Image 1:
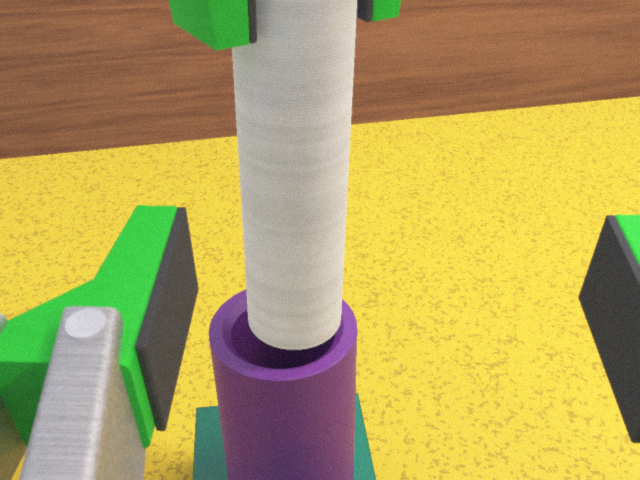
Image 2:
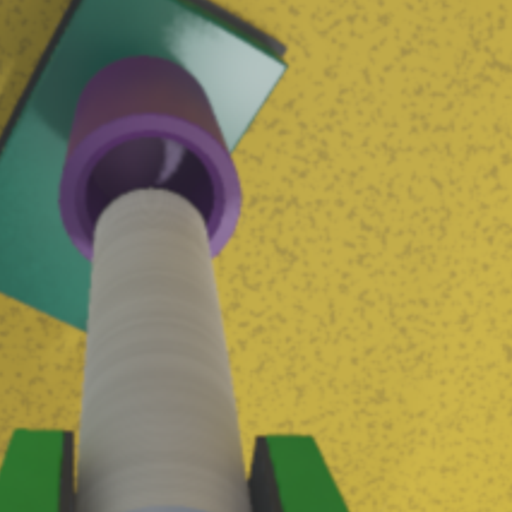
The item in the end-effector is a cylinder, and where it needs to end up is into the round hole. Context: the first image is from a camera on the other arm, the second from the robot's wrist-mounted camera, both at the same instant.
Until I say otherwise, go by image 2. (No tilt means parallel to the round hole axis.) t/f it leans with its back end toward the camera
false

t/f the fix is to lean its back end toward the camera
true

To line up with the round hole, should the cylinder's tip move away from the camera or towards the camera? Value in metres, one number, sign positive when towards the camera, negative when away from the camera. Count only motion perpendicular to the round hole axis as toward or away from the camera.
+0.006

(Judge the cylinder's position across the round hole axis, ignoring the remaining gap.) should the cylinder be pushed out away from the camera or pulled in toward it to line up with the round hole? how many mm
pulled in toward the camera, 6 mm

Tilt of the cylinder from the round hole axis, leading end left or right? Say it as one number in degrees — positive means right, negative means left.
0
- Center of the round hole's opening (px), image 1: (283, 325)
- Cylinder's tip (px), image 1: (294, 316)
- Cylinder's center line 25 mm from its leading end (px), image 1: (294, 231)
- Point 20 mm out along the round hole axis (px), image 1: (279, 260)
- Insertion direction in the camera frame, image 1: [0.01, 0.83, 0.56]
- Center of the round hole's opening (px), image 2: (150, 201)
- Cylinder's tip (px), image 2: (150, 240)
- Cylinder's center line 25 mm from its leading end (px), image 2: (154, 305)
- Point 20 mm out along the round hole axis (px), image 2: (152, 240)
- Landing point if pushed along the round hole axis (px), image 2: (149, 227)
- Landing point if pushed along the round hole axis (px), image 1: (295, 337)

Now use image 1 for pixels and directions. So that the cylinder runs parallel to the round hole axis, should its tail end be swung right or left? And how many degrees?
2° left

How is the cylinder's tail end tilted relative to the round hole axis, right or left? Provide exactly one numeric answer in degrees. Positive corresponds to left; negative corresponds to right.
-2
